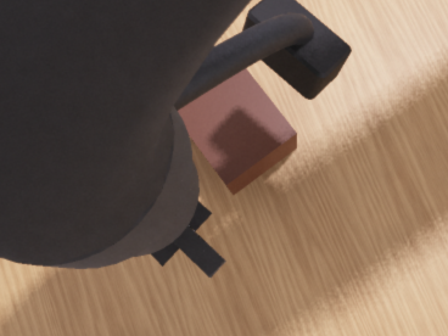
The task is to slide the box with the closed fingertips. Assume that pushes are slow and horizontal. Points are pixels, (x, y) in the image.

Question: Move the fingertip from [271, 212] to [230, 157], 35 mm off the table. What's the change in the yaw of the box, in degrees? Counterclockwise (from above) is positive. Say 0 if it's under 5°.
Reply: -10
